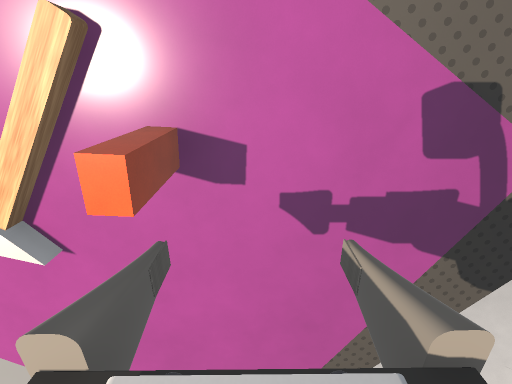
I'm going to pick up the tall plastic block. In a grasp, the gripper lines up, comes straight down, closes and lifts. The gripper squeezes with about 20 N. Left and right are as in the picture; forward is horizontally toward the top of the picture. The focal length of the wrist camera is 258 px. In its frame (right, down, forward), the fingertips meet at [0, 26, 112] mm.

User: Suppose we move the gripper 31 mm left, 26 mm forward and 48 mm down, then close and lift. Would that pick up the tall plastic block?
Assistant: No

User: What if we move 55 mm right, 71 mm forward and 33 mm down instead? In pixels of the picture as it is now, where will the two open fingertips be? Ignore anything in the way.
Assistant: [293, 76] and [458, 75]
